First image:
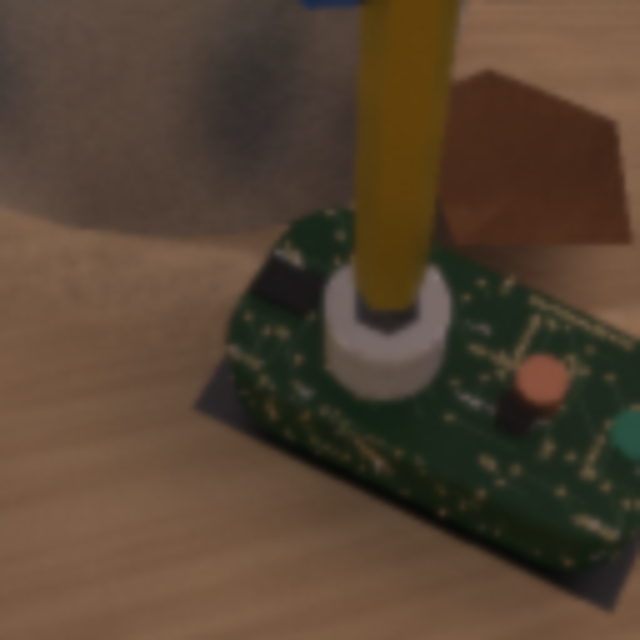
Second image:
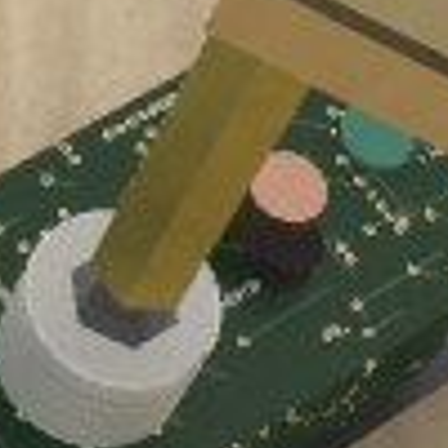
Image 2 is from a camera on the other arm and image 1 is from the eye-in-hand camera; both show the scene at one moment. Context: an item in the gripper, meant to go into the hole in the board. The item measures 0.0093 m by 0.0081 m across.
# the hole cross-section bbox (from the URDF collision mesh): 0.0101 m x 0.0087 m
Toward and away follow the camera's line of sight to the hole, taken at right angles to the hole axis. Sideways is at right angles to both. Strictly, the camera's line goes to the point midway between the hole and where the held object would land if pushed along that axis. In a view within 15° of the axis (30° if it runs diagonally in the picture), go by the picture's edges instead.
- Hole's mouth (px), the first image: [387, 304]
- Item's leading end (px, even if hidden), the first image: [388, 284]
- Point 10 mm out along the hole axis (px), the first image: [390, 266]
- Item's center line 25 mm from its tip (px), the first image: [397, 173]
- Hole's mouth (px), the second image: [124, 296]
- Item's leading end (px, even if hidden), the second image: [141, 267]
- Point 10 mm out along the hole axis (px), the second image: [155, 241]
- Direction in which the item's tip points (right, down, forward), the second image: [-0.17, 0.50, 0.85]
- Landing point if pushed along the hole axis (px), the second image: [124, 297]
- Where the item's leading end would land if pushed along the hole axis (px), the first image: [387, 304]
